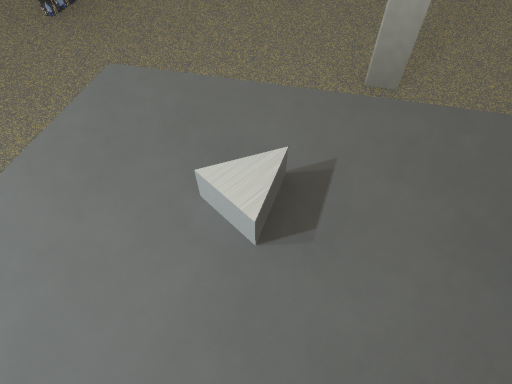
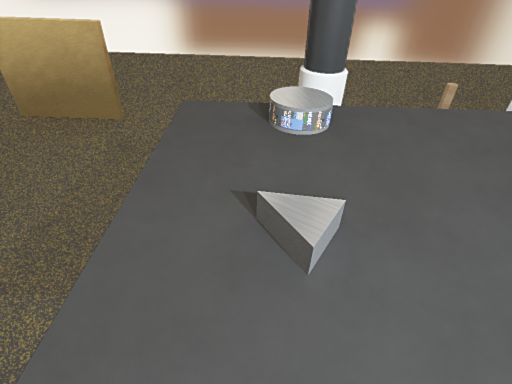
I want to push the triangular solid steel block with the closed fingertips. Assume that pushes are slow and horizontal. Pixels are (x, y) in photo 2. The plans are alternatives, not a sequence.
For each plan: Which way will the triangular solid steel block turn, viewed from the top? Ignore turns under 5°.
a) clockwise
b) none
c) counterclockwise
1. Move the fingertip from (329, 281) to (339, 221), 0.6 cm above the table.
c
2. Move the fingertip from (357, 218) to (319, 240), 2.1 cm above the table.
a
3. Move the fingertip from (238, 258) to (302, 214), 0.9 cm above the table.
a
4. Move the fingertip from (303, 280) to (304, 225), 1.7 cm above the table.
c
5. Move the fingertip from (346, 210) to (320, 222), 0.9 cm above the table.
a
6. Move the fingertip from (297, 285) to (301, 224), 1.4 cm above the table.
c
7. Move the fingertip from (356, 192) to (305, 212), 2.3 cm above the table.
a
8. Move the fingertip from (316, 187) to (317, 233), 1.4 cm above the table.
a
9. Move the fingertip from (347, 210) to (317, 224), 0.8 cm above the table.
a
